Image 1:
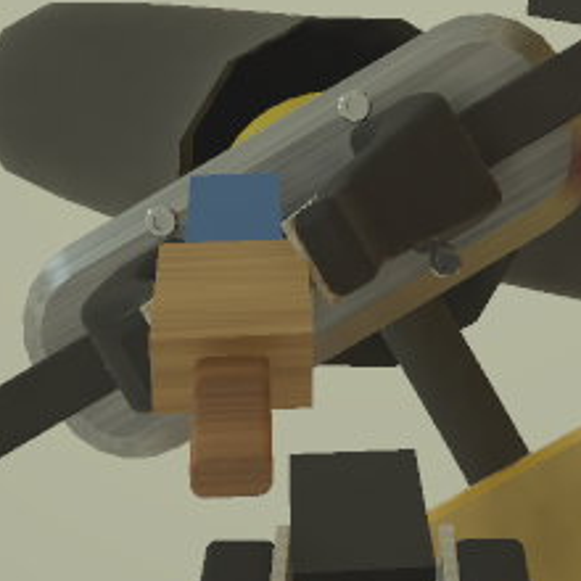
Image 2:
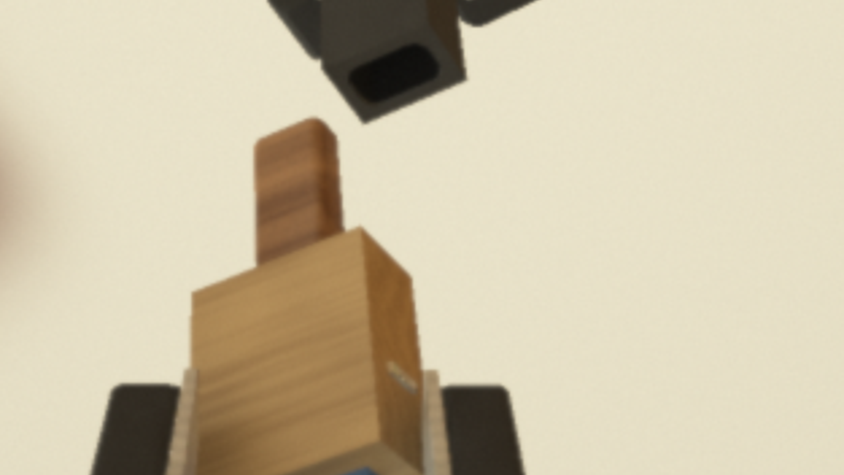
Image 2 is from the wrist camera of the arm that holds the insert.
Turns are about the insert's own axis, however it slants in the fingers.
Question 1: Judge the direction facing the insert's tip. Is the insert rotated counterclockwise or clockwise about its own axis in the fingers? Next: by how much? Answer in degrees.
Clockwise, 31 degrees
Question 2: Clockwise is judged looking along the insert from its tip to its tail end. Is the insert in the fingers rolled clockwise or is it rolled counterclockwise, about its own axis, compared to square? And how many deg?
Clockwise, 31 degrees
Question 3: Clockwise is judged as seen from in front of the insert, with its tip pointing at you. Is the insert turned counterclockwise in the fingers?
No
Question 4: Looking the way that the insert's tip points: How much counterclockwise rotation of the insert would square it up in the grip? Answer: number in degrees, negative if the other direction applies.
-31
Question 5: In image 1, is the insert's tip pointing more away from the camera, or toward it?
Toward
